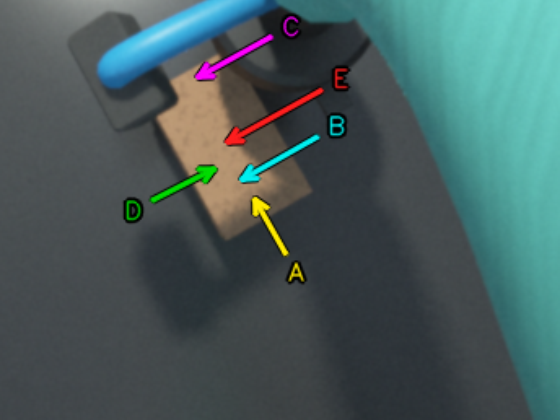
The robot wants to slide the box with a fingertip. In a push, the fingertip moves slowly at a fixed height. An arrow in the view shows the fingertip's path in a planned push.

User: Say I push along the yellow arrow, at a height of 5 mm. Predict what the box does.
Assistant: It slides along with almost no turn.
